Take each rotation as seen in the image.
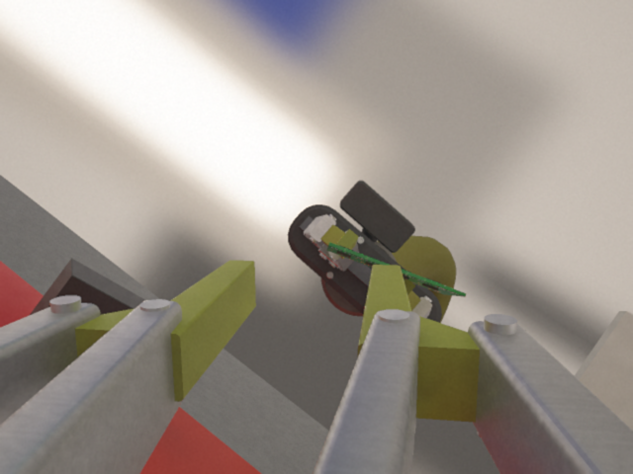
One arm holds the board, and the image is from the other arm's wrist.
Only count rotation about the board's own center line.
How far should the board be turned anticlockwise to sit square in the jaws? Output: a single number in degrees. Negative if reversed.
-20
